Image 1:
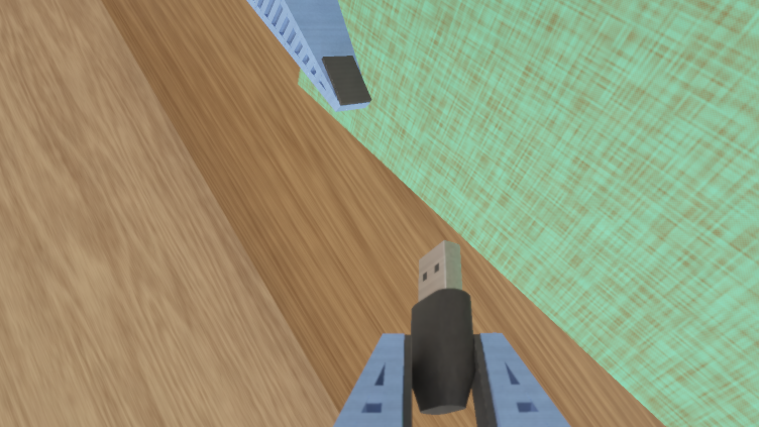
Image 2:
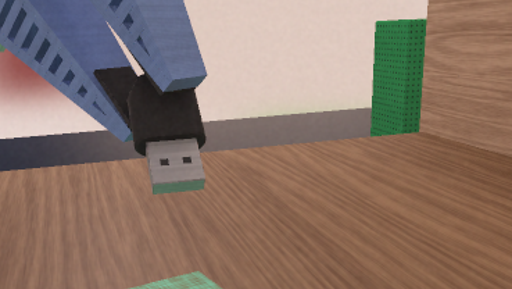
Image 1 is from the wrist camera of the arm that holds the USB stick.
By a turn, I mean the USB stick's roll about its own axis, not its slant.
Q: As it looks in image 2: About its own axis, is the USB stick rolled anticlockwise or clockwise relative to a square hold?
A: Anticlockwise
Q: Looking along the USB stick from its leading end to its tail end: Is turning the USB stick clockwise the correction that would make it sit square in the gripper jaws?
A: Yes
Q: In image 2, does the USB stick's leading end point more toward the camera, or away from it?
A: Toward
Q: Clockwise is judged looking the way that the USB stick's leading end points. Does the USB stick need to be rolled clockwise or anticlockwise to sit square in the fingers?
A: Anticlockwise
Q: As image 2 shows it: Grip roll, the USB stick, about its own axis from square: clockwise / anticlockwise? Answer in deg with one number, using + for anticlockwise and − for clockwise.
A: 29
